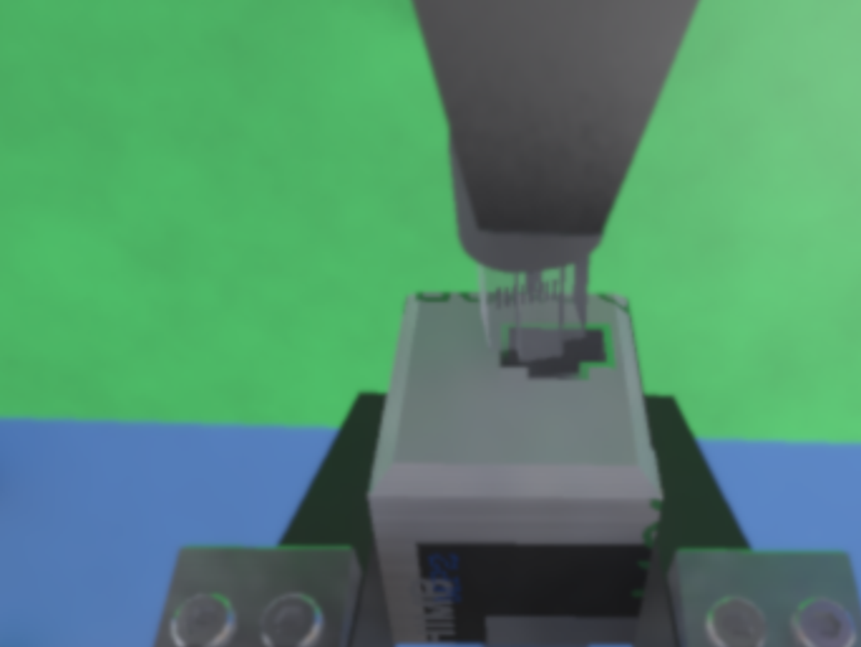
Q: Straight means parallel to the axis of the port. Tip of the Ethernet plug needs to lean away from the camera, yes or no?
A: No

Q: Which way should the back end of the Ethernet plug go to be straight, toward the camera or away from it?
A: Away from the camera, by 12°.

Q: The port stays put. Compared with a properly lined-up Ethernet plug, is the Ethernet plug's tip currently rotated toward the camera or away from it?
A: The tip is rotated 12° away from the camera.

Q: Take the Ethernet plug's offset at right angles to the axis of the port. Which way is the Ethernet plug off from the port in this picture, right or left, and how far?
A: Left, 3.1 mm

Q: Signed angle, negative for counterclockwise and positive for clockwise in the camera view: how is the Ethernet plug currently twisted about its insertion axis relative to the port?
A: -11°
